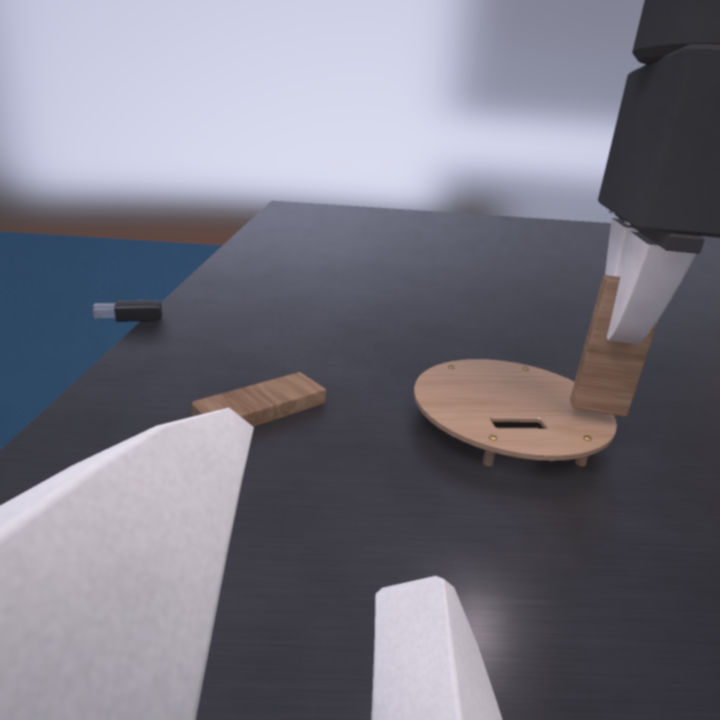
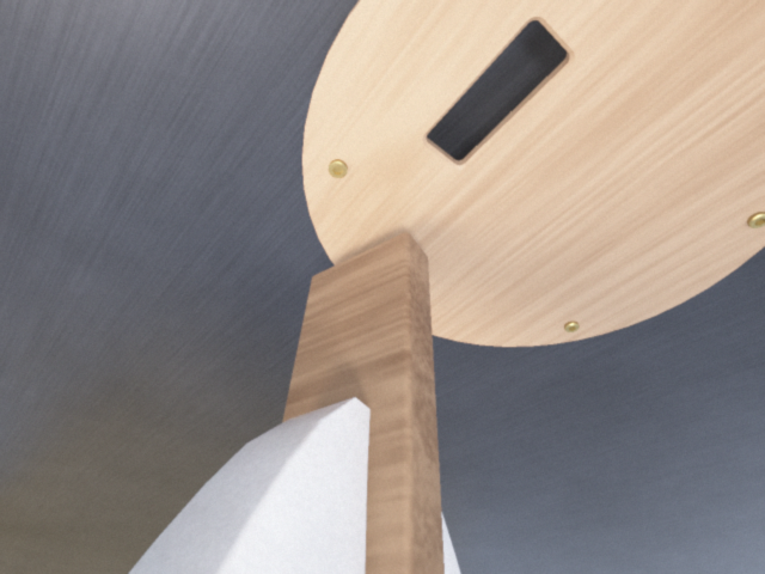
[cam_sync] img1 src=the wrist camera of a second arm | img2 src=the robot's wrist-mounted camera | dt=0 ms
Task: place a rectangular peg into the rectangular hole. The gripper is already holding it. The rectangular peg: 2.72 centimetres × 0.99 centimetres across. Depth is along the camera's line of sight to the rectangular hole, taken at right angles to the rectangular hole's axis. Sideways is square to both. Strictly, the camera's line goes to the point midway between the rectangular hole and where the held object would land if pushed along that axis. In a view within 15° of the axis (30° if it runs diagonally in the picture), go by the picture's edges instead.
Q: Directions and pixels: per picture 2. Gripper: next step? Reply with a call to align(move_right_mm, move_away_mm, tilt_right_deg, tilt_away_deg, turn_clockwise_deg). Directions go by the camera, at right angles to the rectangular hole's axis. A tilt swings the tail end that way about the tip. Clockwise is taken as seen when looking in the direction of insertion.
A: align(27.7, -33.1, 0, -1, -19)
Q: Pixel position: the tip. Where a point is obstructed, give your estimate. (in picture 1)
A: (597, 408)
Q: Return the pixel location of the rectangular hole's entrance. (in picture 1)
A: (518, 422)
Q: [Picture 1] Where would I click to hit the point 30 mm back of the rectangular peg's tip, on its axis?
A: (612, 356)
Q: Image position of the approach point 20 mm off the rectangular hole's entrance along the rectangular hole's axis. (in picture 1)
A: (526, 388)
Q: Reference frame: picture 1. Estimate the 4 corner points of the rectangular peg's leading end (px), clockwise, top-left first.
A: (571, 401), (621, 409), (624, 416), (573, 408)
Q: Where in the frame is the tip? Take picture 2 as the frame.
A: (368, 266)
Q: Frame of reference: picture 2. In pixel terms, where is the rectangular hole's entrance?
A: (493, 102)
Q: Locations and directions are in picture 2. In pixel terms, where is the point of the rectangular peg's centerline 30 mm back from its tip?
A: (359, 375)
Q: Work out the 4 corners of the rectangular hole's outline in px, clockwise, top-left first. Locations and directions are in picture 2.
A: (535, 17), (574, 59), (460, 169), (423, 140)
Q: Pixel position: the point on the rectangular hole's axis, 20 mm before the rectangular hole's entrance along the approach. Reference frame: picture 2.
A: (511, 156)
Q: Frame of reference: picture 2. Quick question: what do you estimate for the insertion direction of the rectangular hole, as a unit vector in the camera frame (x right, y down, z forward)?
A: [0.03, -0.71, 0.70]
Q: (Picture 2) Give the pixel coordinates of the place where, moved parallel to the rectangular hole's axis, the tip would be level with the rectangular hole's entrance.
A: (370, 247)
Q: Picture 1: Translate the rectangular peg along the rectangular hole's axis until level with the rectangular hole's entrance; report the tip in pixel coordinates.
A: (594, 420)
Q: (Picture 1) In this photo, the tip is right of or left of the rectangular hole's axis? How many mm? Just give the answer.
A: Right, 35.2 mm
